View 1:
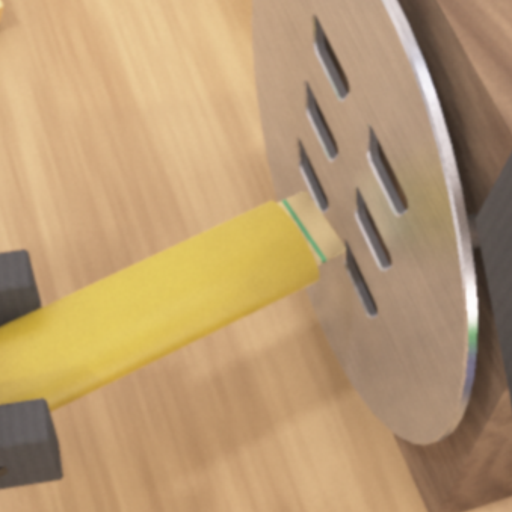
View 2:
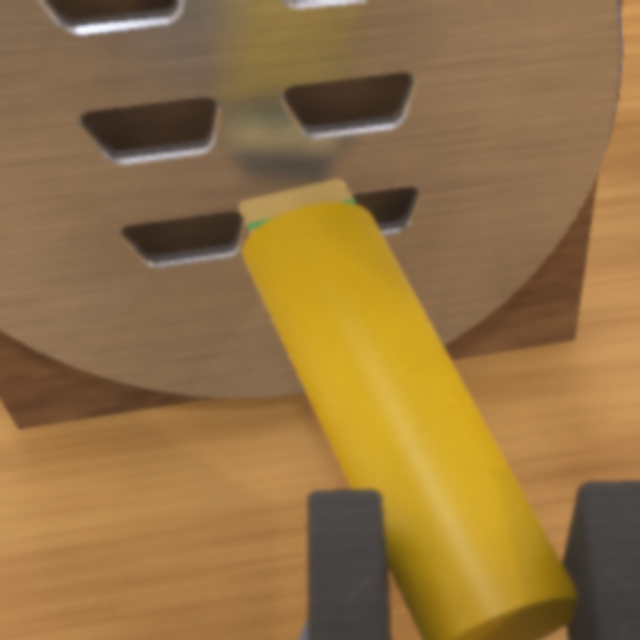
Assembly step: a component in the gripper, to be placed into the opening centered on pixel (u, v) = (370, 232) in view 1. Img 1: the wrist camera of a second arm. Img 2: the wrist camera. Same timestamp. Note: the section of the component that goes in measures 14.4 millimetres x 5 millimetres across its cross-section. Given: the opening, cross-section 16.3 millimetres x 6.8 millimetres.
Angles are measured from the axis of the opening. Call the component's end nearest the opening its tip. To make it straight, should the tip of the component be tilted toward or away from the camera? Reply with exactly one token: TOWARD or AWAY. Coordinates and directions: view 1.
TOWARD
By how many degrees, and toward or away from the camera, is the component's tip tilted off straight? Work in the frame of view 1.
6.1 degrees, away from the camera.
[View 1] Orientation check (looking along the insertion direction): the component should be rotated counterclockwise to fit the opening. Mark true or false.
True
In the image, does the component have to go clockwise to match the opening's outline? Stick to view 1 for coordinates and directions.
No.
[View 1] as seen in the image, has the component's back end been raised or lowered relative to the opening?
it's been lowered.
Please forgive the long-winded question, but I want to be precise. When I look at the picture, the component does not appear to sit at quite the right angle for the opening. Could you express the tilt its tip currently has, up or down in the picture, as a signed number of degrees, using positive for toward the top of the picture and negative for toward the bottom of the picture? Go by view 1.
+9.2°
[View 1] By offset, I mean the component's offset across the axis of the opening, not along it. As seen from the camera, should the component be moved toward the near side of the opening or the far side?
near
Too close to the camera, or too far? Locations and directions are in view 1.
Too far.
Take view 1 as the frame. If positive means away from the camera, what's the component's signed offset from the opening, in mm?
+13.5 mm
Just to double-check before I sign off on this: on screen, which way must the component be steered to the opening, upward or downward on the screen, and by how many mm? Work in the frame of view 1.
Downward, 3.2 mm
